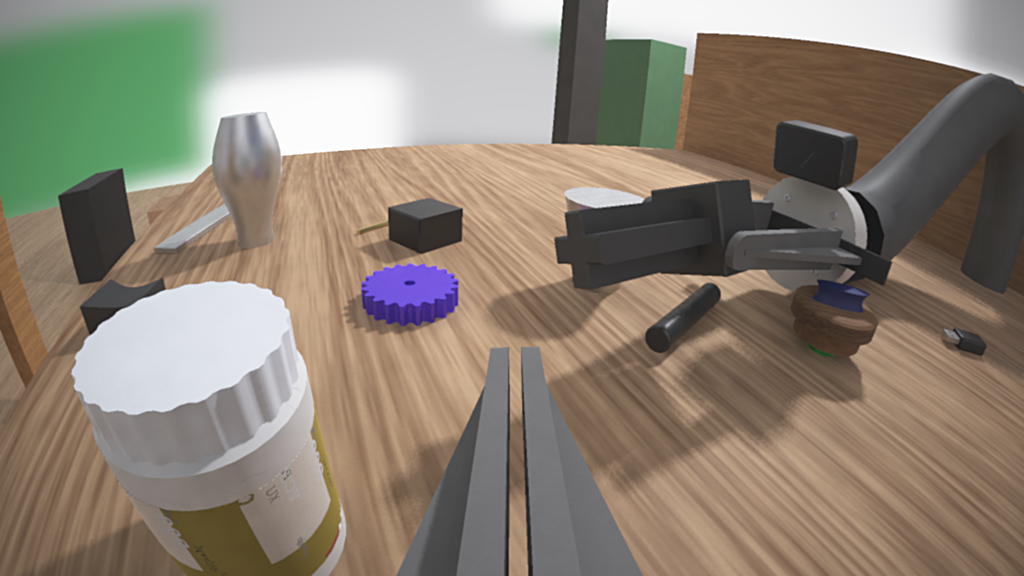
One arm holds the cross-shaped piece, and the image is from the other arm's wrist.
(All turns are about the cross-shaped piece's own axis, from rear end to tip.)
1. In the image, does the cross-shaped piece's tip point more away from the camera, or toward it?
toward
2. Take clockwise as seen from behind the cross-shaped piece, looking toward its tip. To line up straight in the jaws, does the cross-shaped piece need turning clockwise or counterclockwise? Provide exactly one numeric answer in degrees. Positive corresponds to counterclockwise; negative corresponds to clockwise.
21.5
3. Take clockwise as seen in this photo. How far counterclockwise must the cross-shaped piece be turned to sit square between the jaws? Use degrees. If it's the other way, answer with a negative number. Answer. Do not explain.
-21.5
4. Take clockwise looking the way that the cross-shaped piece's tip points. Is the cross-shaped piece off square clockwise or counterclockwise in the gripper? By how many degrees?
clockwise, 21.5°
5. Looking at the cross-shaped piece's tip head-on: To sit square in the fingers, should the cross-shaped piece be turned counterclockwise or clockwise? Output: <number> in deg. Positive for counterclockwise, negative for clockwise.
-21.5
